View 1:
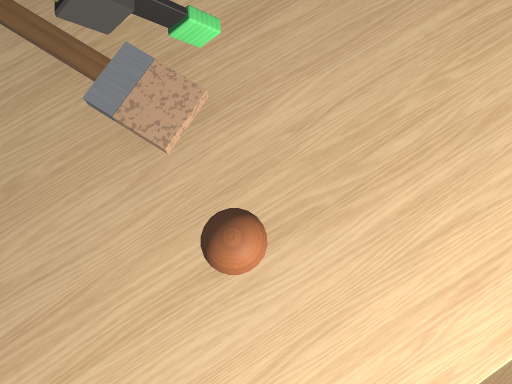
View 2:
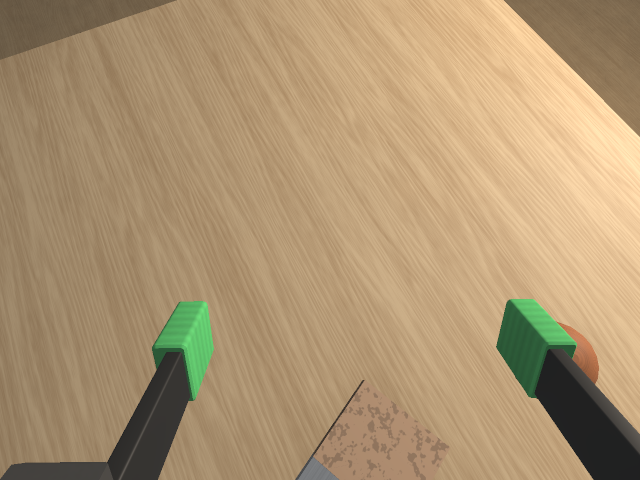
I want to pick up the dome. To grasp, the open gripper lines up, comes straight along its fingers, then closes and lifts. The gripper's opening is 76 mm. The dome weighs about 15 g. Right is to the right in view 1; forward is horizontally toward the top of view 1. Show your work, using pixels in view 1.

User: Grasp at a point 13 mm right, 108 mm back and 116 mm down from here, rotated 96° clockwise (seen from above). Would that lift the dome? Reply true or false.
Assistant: Open fingertips: (182, 217) and (295, 219)
Their height above the table: 9 mm
Way in: clear.
The fingers overlap it by 6 mm from their tips.
They meet a corner or a slope.
That's too steep for friction to hold.
Answer: false
